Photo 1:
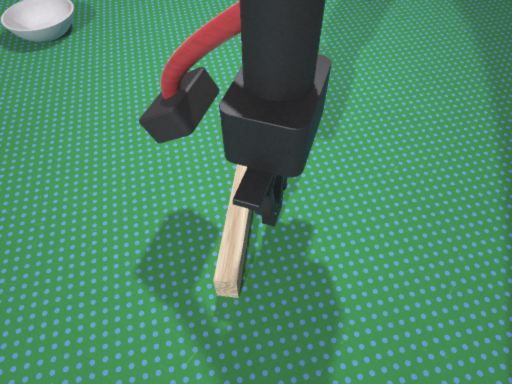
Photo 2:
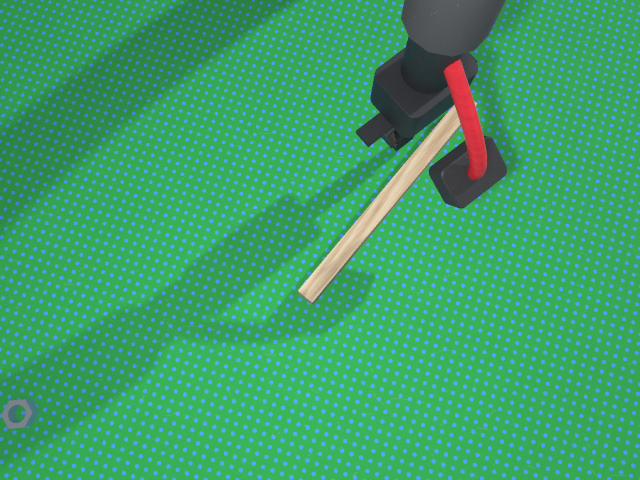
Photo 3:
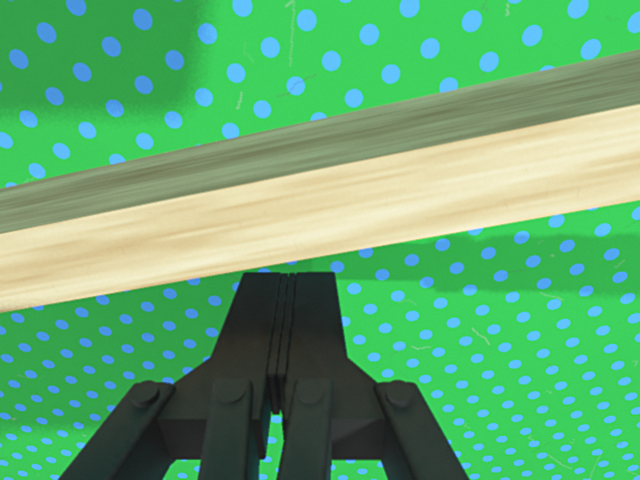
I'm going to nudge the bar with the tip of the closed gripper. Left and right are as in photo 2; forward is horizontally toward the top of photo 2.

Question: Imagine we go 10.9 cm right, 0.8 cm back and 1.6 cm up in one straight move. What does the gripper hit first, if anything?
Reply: The bar
